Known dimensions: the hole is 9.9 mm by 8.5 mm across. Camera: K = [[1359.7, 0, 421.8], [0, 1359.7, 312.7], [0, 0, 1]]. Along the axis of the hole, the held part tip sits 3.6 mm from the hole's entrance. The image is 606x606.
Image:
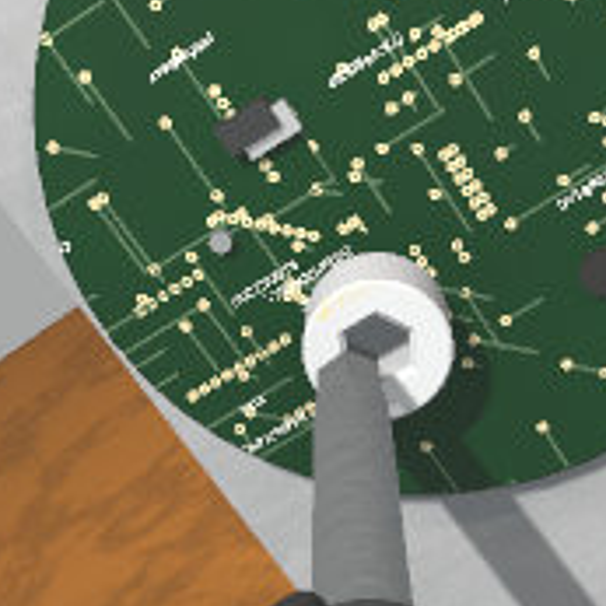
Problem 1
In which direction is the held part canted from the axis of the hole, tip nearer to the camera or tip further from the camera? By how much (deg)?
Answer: 1° further
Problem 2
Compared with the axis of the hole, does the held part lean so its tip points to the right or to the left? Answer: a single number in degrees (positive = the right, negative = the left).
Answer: -2
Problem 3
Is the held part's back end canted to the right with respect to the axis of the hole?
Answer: Yes
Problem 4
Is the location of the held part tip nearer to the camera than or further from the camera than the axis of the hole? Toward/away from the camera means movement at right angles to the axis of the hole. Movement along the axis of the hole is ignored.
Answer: Further
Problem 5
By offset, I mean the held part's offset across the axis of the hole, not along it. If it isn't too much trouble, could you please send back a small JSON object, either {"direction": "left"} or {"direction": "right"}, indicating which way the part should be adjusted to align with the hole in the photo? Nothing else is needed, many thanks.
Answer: {"direction": "right"}
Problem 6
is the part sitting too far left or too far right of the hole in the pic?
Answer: too far left
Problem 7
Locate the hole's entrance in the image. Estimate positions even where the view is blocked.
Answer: [378, 352]
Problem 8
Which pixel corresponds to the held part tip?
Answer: [349, 381]
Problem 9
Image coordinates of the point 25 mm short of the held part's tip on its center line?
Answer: [354, 460]
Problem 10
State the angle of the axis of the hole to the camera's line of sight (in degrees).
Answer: 22
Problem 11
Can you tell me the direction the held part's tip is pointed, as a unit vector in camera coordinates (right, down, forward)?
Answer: [-0.07, -0.32, 0.95]
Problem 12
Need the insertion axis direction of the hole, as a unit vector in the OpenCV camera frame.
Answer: [-0.04, -0.34, 0.94]
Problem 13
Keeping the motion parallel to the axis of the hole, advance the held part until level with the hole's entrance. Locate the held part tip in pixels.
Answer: [350, 371]
